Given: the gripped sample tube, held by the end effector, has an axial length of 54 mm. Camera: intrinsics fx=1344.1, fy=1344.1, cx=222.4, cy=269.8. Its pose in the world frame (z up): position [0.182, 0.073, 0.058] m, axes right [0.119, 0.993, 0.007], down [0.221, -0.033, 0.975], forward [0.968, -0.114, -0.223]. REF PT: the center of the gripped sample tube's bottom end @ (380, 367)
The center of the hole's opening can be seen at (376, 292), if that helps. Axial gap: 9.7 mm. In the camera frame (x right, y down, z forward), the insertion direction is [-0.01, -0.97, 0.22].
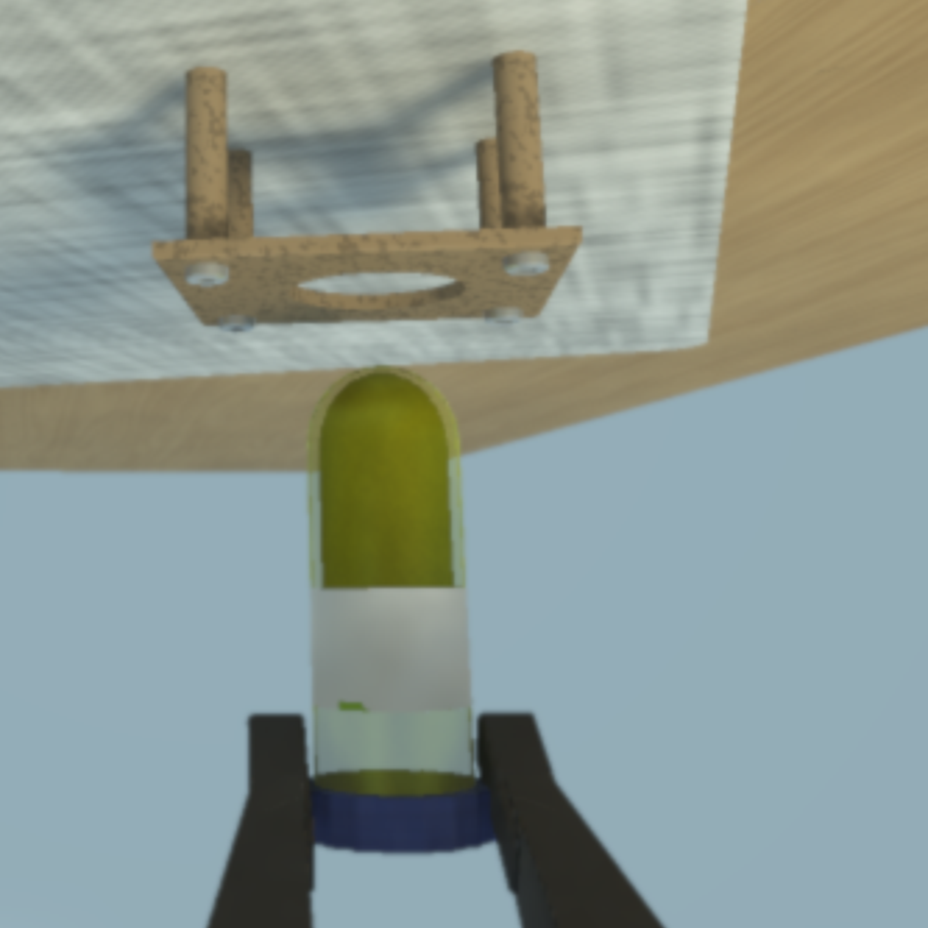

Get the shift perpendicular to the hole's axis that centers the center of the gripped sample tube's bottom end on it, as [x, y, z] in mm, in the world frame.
[1.0, -0.1, 0.0]

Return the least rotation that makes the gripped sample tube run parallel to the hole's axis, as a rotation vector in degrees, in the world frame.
[0, 0, 0]

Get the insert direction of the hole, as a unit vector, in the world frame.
[0.00, 0.00, -1.00]

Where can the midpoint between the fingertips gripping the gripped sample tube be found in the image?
(390, 735)

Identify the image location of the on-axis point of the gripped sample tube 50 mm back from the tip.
(394, 800)

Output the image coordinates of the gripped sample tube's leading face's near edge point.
(380, 365)

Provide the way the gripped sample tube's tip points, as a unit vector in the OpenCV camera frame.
[-0.01, -0.97, 0.22]

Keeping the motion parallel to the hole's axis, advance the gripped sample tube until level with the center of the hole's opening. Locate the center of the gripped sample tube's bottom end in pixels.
(377, 290)

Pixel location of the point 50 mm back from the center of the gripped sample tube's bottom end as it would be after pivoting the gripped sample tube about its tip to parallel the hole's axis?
(394, 800)
